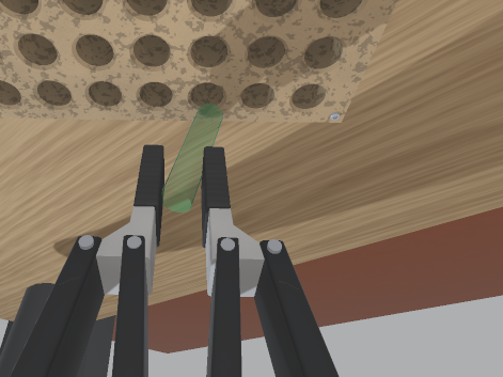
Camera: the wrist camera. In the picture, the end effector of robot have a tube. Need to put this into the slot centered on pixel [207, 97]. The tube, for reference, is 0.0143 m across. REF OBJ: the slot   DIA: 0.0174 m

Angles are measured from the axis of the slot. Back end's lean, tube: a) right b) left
b
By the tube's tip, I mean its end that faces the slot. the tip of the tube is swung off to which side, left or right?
right
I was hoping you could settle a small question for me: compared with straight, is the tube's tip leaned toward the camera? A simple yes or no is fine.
No
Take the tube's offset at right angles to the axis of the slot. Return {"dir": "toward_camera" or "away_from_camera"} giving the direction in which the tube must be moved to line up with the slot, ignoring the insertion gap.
{"dir": "toward_camera"}
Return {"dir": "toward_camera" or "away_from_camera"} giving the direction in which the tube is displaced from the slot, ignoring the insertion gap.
{"dir": "away_from_camera"}
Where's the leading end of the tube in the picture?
[210, 113]
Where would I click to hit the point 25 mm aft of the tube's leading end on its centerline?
[198, 143]
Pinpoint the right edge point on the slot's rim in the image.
[223, 97]
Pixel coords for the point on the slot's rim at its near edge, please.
[206, 84]
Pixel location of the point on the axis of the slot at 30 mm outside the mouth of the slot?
[207, 140]
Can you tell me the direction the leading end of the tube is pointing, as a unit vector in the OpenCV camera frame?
[0.27, -0.67, 0.69]
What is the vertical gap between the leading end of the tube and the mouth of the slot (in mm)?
2.0
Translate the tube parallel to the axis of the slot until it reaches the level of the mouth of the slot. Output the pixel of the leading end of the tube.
[210, 110]
